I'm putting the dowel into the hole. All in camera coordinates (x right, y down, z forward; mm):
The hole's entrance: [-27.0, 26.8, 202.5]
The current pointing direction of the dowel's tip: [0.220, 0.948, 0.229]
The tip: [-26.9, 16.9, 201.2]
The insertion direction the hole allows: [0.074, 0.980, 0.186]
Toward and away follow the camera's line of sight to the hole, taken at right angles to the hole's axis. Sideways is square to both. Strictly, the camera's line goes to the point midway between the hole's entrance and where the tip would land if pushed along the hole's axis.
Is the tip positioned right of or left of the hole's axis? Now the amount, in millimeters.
Right, 0.9 mm

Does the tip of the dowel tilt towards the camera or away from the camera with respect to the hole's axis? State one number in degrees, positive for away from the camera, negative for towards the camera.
1

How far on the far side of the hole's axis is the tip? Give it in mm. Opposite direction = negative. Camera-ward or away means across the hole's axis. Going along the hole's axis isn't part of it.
0.4

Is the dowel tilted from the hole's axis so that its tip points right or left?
Right
